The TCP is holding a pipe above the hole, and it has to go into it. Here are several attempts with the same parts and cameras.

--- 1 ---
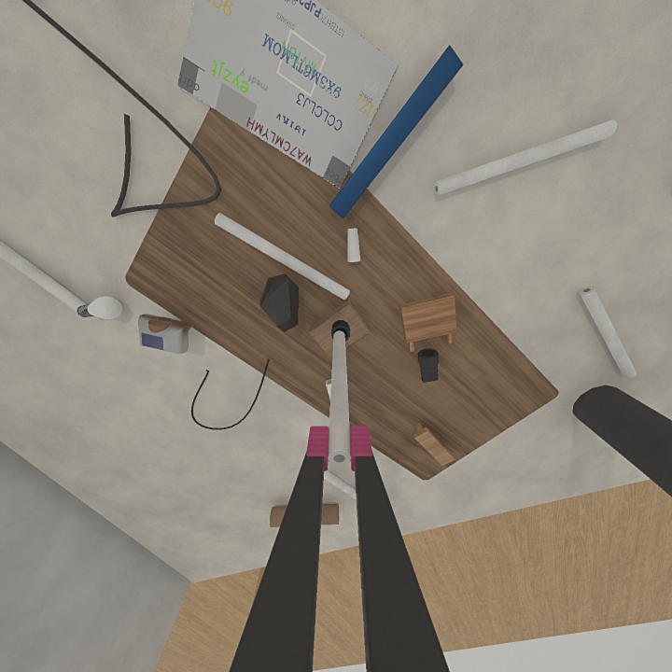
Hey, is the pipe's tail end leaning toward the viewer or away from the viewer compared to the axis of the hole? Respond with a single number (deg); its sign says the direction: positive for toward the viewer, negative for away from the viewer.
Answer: 0

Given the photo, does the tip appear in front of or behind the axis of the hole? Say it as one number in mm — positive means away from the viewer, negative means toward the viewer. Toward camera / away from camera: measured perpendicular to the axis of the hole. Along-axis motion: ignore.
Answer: 1.6
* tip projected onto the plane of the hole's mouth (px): (339, 335)

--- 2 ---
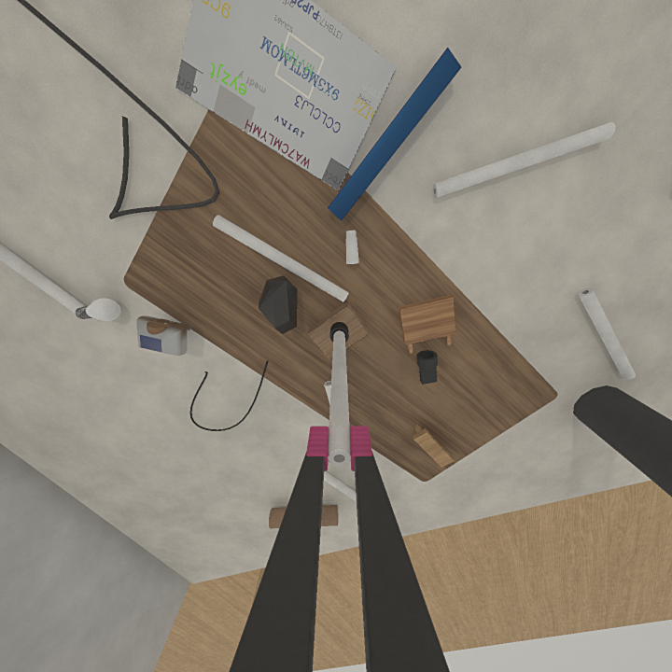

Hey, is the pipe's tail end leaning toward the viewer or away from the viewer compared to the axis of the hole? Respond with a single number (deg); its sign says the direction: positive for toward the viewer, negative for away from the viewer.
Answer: 0

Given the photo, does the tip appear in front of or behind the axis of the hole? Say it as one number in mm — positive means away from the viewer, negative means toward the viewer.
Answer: 0.0
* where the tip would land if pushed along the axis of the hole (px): (339, 336)

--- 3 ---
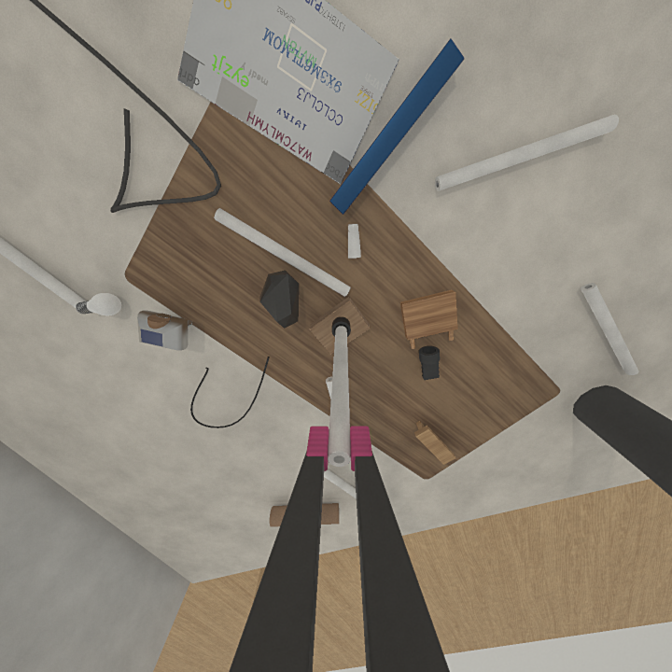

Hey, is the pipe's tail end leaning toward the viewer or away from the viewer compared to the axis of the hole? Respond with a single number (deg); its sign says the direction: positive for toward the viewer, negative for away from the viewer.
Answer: -3

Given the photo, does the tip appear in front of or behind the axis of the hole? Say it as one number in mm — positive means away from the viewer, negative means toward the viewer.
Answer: 0.0
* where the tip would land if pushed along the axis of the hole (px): (341, 330)

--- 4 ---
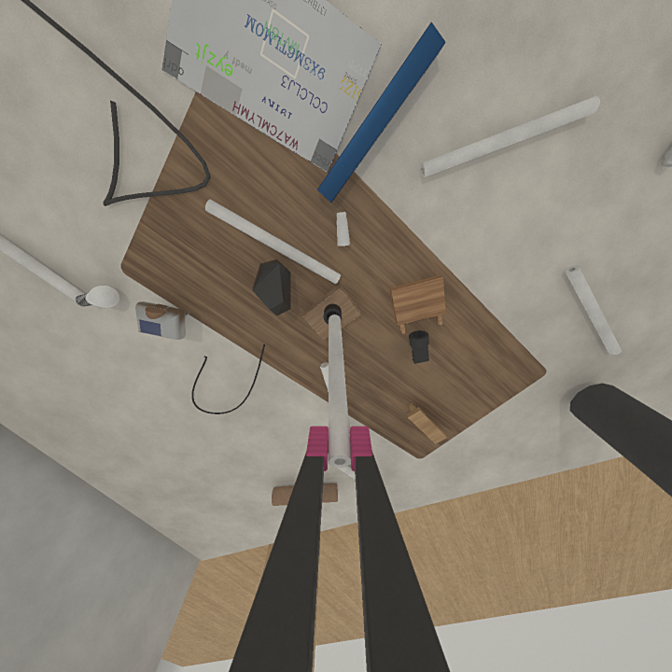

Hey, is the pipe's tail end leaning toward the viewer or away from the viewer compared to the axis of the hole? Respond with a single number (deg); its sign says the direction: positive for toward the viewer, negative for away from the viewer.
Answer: -6

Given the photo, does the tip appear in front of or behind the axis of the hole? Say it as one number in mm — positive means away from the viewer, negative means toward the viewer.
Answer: -3.8
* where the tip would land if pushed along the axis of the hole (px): (334, 313)

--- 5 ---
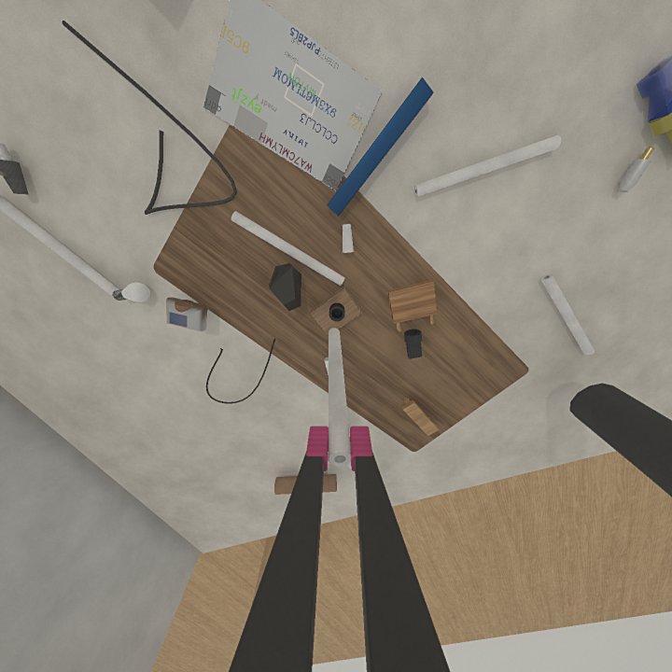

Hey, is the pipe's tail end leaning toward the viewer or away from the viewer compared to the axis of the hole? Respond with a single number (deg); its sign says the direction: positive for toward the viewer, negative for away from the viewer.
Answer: -1

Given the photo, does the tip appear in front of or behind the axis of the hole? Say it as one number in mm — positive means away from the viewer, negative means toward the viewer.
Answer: 1.9
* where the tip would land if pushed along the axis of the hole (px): (334, 315)

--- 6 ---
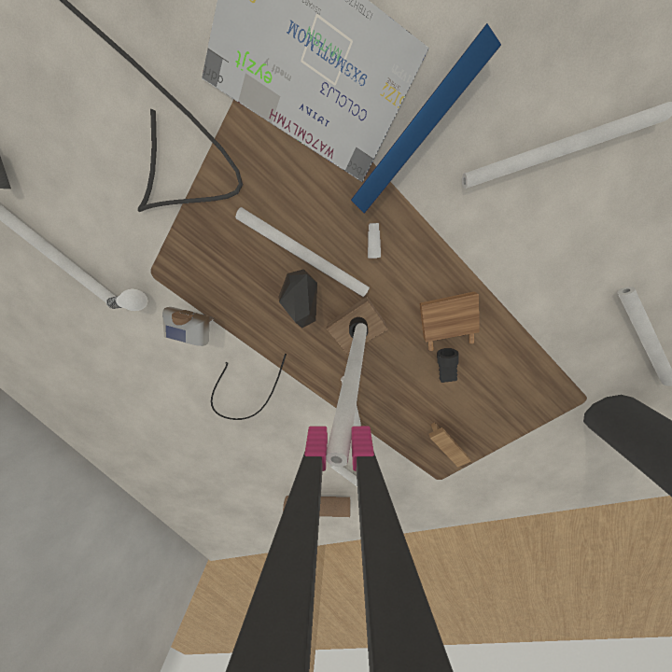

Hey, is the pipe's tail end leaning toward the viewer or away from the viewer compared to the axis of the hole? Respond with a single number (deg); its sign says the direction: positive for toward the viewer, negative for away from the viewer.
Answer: -2

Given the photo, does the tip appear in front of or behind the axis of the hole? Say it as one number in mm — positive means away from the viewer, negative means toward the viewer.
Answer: -3.4
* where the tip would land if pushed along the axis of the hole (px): (361, 327)
